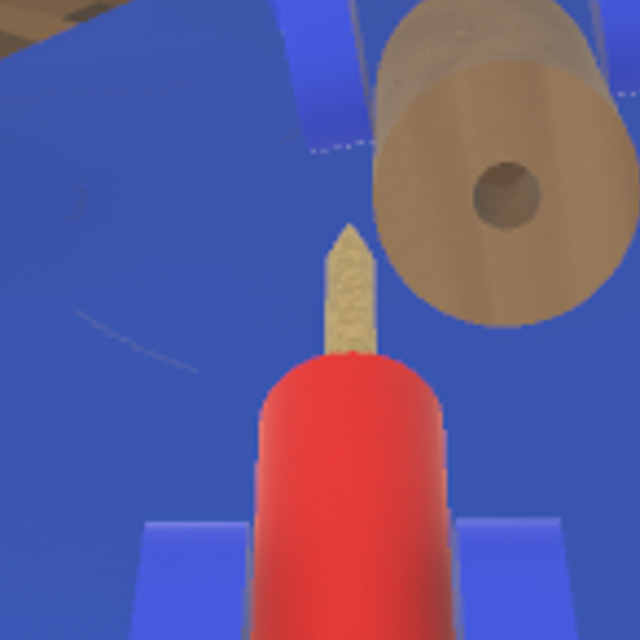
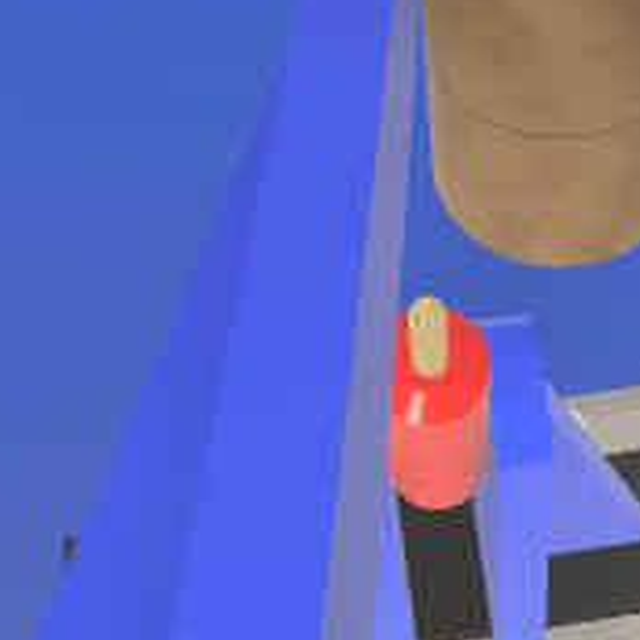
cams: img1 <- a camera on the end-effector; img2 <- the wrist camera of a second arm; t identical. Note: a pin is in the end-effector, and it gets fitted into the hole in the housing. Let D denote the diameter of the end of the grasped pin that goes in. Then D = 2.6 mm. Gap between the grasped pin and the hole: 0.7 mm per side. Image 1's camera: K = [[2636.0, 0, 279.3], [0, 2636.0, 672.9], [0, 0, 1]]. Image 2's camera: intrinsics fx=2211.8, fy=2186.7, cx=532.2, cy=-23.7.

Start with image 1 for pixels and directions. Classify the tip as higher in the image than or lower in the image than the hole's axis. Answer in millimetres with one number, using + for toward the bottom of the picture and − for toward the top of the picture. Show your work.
Tip at [349, 227], hole at [506, 196]
Gap along the axis ≈ 12.5 mm
Pushed straight in, it lands at [352, 179]
Its miss has a component of 15.2 px toward the top of the picture
Scale that way ≈ 17.2 px/mm
Offset = 15.2 / 17.2 = 0.9 mm
Answer: -0.9

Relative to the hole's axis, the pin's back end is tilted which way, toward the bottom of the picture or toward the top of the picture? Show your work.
Tip at [349, 227]
30 mm back along its center line: [352, 566]
If it were straight, that would be at [340, 380]
The difference has a component of 195.2 px toward the bottom of the picture
At about 21.77 px/mm, that's 195.2 / 21.77 = 9.0 mm
Its back end leans asin(9.0 / 30) = 17° that way, so its tip points toward the top of the picture
Answer: down

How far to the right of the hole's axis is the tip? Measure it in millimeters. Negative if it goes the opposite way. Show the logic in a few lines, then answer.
Tip at [349, 227], hole at [506, 196]
Gap along the axis ≈ 12.5 mm
Pushed straight in, it lands at [352, 179]
Its miss has a component of 154.5 px to the left
Scale that way ≈ 17.3 px/mm
Offset = 154.5 / 17.3 = 8.9 mm
Answer: -8.9

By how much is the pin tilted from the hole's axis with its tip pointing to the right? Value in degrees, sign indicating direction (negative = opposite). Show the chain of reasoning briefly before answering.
Tip at [349, 227]
30 mm back along its center line: [352, 566]
If it were straight, that would be at [340, 380]
The difference has a component of 13.2 px to the right
At about 22.82 px/mm, that's 13.2 / 22.82 = 0.6 mm
Its back end leans asin(0.6 / 30) = 1° that way, so its tip points to the left
Answer: -1
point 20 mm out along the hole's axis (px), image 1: [523, 278]
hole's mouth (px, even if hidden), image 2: [559, 159]
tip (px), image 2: [425, 301]
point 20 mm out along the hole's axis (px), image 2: [558, 327]
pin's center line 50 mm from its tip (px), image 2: [435, 443]
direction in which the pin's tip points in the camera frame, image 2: [0.03, -0.38, -0.92]
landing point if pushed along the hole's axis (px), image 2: [416, 193]

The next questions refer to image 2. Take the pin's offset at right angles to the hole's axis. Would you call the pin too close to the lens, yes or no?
Yes

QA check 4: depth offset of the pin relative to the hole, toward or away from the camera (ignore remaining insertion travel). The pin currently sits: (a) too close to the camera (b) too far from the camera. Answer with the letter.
a
